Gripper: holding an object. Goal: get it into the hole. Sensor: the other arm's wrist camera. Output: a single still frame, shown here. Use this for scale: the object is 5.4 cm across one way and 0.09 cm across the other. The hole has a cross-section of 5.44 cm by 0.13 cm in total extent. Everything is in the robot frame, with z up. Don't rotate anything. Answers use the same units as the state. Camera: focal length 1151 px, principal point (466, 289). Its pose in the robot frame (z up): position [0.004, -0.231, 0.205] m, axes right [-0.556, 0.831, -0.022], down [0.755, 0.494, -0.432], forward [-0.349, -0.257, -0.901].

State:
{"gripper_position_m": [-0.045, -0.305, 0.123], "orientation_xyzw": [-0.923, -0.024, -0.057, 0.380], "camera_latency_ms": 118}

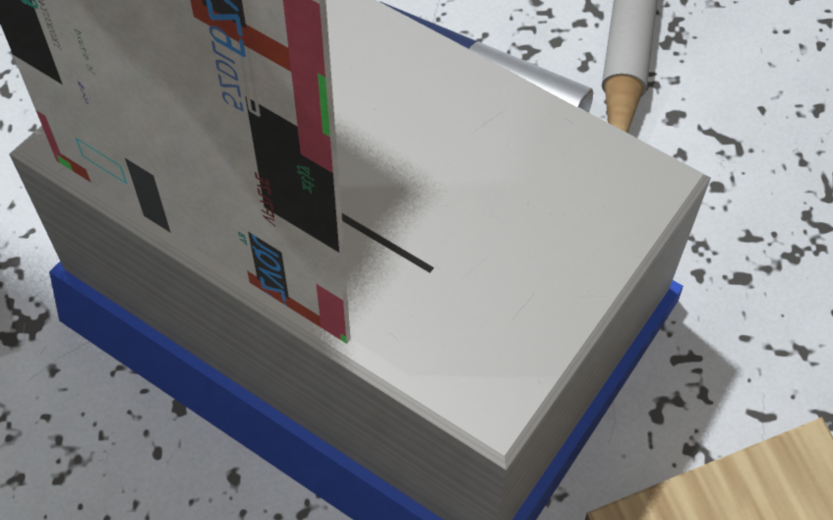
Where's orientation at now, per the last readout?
[-0.923, -0.024, -0.057, 0.380]
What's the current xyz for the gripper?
[-0.045, -0.305, 0.123]
